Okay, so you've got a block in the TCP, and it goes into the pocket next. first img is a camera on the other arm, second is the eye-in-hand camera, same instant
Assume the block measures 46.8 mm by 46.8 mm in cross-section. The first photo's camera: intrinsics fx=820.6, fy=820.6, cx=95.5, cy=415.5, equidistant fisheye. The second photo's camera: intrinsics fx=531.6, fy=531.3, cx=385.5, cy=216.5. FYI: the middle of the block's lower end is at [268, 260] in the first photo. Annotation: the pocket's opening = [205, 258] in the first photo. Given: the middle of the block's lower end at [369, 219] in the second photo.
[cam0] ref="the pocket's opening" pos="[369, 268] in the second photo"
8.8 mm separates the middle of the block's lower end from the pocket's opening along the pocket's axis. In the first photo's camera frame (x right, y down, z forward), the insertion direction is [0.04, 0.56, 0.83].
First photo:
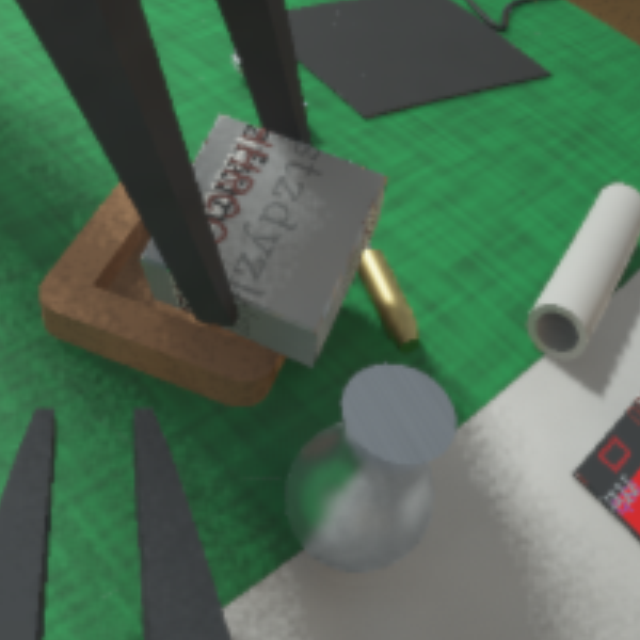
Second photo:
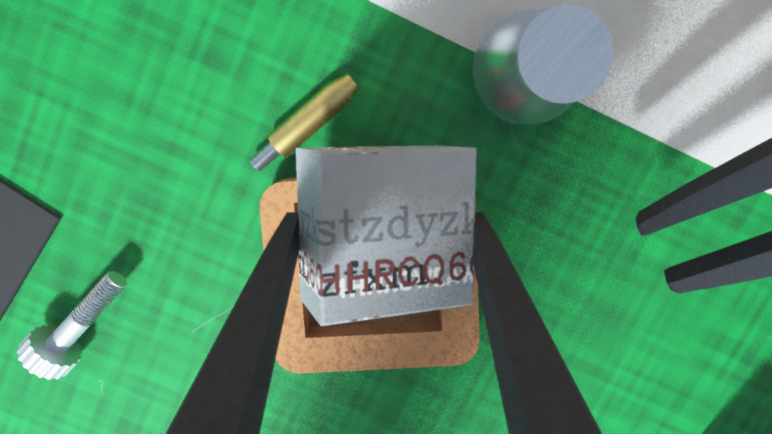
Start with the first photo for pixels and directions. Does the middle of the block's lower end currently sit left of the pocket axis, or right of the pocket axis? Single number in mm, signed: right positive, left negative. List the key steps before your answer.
Leading end at [268, 260], pocket at [205, 258]
Gap along the axis ≈ 8.8 mm
Pushed straight in, it lands at [264, 282]
Its miss has a component of 61.5 px right
Scale that way ≈ 3.51 px/mm
Offset = 61.5 / 3.51 = 17.5 mm
Answer: 17.5

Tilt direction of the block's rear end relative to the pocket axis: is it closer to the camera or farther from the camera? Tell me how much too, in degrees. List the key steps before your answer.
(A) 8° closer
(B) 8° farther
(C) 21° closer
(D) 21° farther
If it were straight, the block would be seen about 46° from end-on
It's seen about 25° from end-on
Its rear end leans 46 - 25 = 21° closer to the camera, so its leading end points farther from the camera
Answer: C

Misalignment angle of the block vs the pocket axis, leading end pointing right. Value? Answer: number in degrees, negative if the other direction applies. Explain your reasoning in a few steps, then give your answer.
Leading end at [268, 260]
20 mm back along its center line: [267, 226]
If it were straight, that would be at [277, 205]
The difference has a component of 8.2 px left
At about 3.93 px/mm, that's 8.2 / 3.93 = 2.1 mm
Its rear end leans asin(2.1 / 20) = 6° that way, so its leading end points right
Answer: 6

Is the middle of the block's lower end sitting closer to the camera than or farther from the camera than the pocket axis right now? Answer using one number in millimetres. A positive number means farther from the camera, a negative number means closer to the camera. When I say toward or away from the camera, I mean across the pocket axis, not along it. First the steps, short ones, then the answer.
The first photo: leading end at [268, 260], pocket at [205, 258]
The second photo: leading end at [369, 219], pocket at [369, 268]
Let g be the gap along the axis, d the offset away from the first photo's camera, and s the offset to the right in the first photo
s ≈ 17.5 mm
In the first photo it looks 1.1 mm out along the axis: 0.71 g + 0.7 d - 0.04 s = 1.1
In the second photo it looks -1.8 mm across the axis (right is positive): -0.9 d - 0.43 s = -1.8
Solving: g = 8.8 mm, d = -6.4 mm
Answer: -6.4

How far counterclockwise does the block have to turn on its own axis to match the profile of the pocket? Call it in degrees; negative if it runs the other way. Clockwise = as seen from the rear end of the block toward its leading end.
3

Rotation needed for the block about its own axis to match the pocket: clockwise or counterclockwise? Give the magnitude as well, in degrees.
counterclockwise, 3°
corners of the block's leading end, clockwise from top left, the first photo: [228, 168], [373, 225], [310, 364], [159, 298]
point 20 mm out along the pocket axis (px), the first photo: [210, 206]
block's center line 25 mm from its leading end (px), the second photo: [400, 233]
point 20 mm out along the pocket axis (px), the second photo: [367, 286]
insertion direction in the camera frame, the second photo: [0.00, -0.18, 0.98]
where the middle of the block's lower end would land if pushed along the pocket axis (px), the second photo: [370, 215]
